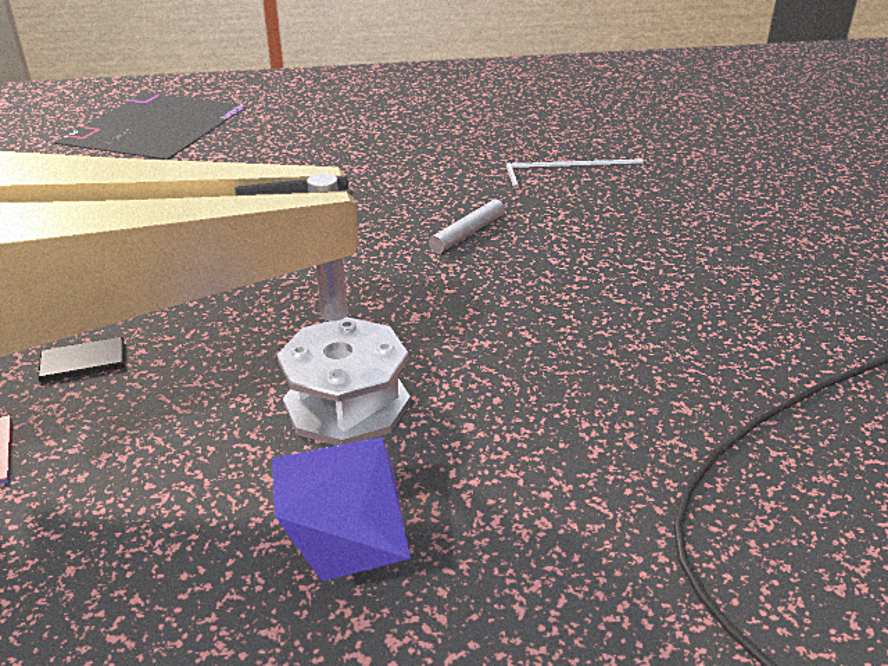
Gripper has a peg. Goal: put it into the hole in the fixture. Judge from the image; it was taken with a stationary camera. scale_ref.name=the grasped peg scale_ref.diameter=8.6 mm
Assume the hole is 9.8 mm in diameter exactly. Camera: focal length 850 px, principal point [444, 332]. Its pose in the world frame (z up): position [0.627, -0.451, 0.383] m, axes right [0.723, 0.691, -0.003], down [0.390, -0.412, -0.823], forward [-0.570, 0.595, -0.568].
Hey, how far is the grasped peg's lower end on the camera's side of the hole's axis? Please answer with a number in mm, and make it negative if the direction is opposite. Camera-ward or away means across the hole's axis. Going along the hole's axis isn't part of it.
-1
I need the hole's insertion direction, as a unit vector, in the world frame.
[0.00, 0.00, -1.00]
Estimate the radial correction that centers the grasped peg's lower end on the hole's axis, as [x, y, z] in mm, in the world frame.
[0.8, -0.4, 0.0]
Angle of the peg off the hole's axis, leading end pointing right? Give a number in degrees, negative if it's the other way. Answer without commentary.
0.0
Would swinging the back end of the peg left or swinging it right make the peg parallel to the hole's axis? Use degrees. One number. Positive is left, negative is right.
0.0
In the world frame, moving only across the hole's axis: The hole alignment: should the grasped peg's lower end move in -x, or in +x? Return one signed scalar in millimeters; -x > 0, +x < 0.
-1
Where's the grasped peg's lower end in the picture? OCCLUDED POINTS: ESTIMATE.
[334, 313]
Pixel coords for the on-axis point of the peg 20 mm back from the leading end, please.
[329, 259]
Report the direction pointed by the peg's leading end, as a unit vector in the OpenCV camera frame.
[0.00, 0.82, 0.57]
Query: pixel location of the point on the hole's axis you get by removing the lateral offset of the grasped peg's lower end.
[334, 315]
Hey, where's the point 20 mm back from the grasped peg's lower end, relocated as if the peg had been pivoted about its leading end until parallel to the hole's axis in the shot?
[329, 259]
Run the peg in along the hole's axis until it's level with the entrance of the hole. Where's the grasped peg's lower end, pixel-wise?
[337, 348]
